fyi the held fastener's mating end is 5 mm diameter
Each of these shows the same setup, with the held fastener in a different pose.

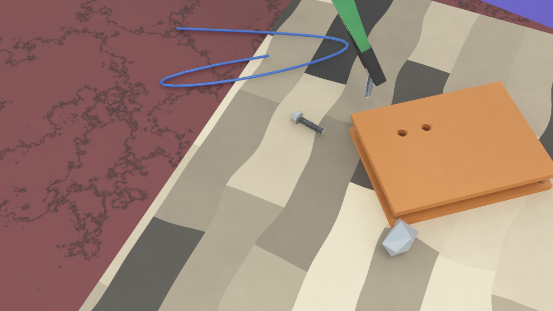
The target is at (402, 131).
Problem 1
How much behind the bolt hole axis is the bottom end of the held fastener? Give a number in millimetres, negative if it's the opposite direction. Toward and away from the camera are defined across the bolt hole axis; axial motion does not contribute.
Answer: 17.5

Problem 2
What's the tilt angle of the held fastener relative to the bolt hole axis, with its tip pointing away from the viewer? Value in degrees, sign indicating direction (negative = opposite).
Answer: -7.4

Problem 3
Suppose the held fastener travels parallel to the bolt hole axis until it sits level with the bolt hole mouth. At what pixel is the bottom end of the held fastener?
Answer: (365, 106)

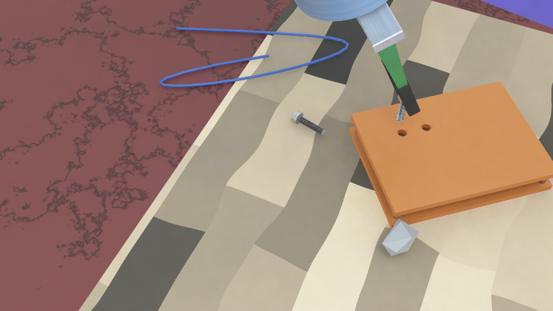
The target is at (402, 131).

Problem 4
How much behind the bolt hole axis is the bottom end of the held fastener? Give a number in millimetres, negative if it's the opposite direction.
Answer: 1.5

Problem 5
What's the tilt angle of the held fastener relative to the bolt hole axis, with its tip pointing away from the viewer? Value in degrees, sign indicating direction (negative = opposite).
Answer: 0.1

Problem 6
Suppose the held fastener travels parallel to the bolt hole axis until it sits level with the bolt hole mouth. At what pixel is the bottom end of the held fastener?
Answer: (397, 129)
